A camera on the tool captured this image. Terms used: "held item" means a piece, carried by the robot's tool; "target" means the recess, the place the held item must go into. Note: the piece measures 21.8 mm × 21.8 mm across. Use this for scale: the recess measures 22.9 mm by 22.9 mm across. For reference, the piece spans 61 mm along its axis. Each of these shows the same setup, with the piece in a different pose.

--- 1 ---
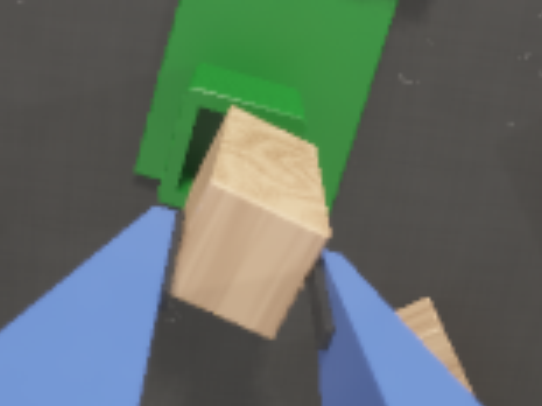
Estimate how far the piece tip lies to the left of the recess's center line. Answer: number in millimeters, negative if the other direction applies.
-5.4
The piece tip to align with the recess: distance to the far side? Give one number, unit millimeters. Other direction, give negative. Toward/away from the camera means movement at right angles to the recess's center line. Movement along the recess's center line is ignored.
2.8
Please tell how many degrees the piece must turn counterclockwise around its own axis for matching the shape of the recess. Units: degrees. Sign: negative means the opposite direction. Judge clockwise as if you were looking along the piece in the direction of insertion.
10
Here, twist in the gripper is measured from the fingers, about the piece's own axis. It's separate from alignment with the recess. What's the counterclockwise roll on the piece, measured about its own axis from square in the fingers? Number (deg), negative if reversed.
-10
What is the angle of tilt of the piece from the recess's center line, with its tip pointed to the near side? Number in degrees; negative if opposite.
-1
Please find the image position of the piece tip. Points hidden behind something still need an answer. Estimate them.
(253, 166)
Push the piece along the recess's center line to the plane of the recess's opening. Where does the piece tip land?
(253, 152)
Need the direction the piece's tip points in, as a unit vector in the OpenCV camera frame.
[-0.01, -0.22, 0.98]
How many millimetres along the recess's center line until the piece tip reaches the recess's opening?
Hard to tell at this size: about 2 to 24 mm. A closer look would help.

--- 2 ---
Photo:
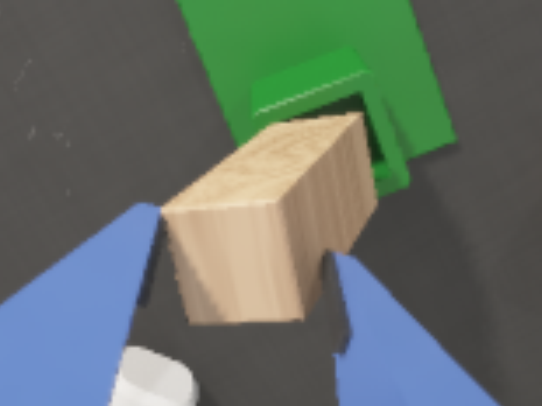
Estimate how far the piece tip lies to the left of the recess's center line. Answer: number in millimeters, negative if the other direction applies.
2.4
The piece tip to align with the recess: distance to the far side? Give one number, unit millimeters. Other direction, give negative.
-0.1
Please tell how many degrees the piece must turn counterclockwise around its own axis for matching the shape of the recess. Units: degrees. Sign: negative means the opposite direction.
9
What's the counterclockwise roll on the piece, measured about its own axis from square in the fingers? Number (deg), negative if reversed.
29
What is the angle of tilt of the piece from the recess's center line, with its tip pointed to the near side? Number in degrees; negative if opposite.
-6
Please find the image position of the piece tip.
(325, 163)
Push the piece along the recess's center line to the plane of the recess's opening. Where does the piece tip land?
(322, 154)
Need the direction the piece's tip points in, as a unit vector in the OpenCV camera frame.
[0.29, -0.24, 0.93]
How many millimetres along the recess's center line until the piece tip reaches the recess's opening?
Hard to tell at this size: about 0 to 19 mm. A closer look would help.

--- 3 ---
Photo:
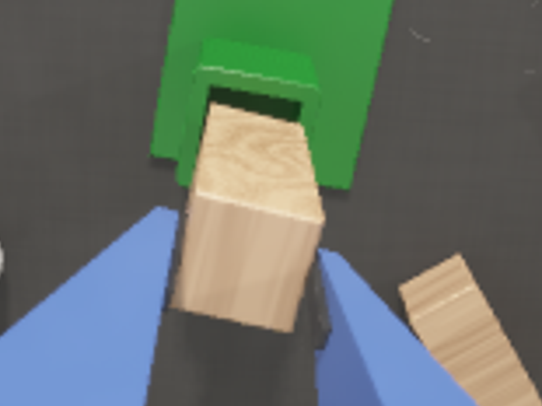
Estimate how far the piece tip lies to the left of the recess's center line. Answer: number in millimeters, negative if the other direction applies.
0.3
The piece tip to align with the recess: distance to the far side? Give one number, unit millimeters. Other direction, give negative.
-2.4
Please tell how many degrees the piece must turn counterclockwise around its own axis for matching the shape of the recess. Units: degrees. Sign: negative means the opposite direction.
4
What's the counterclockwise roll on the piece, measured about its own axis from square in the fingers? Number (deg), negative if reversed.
2
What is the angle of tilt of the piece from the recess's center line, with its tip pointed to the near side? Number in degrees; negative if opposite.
-2
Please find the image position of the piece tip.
(245, 157)
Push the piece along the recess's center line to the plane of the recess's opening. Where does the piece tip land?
(245, 147)
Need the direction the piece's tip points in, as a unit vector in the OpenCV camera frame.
[-0.05, -0.25, 0.97]
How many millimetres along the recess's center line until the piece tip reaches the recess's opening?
Hard to tell at this size: about 0 to 20 mm. A closer look would help.

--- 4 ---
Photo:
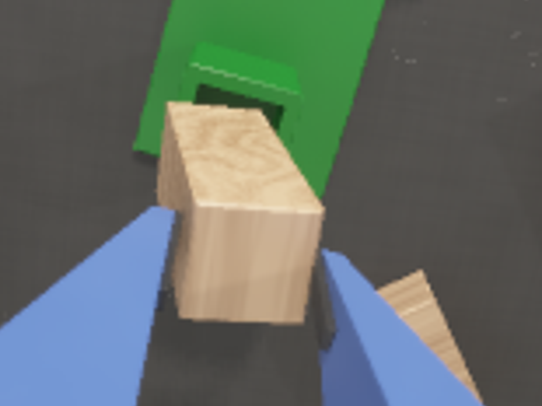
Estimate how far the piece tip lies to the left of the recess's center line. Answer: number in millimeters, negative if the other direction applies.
5.1
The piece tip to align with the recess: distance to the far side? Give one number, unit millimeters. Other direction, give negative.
1.5
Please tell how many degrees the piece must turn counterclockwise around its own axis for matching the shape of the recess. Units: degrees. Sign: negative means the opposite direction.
-8
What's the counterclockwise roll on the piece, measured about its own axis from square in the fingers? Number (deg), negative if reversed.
8
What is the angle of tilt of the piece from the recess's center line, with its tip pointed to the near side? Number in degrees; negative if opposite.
1
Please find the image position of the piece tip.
(207, 150)
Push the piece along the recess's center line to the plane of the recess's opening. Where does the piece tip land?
(211, 128)
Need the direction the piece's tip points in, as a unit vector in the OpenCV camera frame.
[-0.21, -0.29, 0.94]
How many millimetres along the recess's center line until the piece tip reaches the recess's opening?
Hard to tell at this size: about 10 to 33 mm. A closer look would help.

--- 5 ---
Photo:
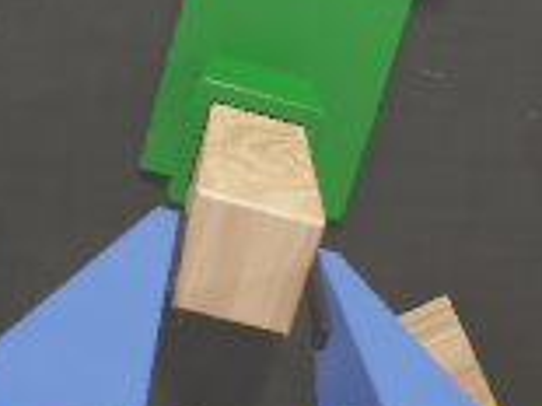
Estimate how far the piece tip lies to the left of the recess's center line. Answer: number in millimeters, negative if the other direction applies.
0.0
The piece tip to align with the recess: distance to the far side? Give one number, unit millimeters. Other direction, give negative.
0.0
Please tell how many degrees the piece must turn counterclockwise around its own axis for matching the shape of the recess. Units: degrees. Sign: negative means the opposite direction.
0
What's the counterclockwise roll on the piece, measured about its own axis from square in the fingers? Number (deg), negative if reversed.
0
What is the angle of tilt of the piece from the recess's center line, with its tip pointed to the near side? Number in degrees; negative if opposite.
0
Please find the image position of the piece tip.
(245, 157)
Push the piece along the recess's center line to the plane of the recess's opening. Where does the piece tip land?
(245, 157)
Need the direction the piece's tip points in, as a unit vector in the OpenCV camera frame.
[-0.05, -0.25, 0.97]
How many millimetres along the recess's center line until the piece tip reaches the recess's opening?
Hard to tell at this size: about 0 to 12 mm. A closer look would help.

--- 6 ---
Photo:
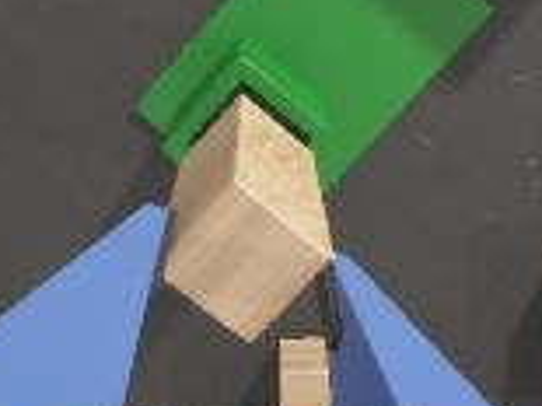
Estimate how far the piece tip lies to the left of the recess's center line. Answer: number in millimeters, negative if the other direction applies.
0.1
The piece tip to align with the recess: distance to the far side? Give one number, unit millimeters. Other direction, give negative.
0.0
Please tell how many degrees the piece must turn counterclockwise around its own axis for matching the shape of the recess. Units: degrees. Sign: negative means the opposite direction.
0
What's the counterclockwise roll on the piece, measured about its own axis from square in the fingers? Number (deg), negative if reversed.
-25
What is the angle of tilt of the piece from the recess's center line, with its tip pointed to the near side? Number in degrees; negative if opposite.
0
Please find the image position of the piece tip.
(246, 156)
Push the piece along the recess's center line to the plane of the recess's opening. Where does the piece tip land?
(246, 143)
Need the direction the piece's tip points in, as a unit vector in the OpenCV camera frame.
[-0.04, -0.26, 0.97]
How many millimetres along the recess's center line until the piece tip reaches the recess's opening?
Hard to tell at this size: about 2 to 24 mm. A closer look would help.

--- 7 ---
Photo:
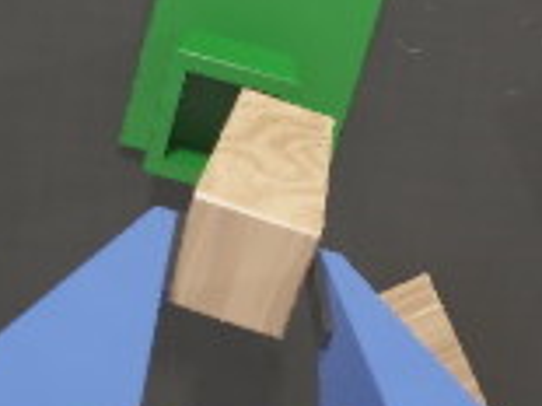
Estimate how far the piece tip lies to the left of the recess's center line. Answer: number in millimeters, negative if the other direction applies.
-12.6
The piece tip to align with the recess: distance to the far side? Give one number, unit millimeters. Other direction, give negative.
-2.7
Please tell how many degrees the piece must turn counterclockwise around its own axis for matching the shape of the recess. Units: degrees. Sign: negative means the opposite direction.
2
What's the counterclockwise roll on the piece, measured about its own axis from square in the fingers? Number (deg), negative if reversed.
-2
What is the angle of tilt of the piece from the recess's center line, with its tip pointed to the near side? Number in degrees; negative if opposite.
4
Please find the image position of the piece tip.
(274, 144)
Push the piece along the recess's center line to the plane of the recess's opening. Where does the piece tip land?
(273, 140)
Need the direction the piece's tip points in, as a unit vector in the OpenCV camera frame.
[0.08, -0.32, 0.95]
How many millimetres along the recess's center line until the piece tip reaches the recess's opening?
Hard to tell at this size: about 0 to 16 mm. A closer look would help.

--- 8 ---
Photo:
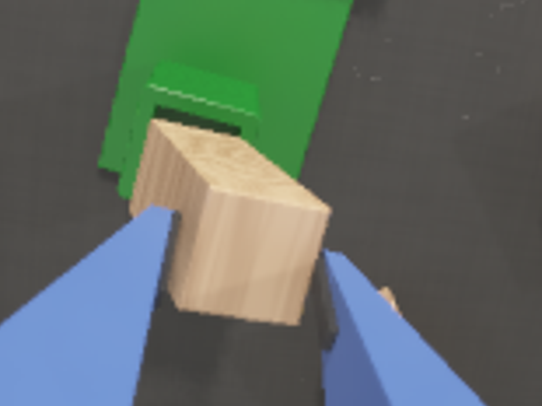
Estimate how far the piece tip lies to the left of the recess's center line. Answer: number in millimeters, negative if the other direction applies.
-0.1
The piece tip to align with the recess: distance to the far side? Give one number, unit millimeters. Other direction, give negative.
2.4
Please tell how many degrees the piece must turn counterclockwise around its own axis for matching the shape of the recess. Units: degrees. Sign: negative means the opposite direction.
0
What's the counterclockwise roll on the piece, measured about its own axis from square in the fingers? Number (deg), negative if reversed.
1
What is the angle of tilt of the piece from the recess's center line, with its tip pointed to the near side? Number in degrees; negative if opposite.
-7
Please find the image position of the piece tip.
(184, 172)
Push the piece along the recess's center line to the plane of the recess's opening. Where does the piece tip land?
(189, 148)
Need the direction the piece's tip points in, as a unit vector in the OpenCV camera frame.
[-0.31, -0.18, 0.93]
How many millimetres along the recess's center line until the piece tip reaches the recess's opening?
Hard to tell at this size: about 10 to 33 mm. A closer look would help.
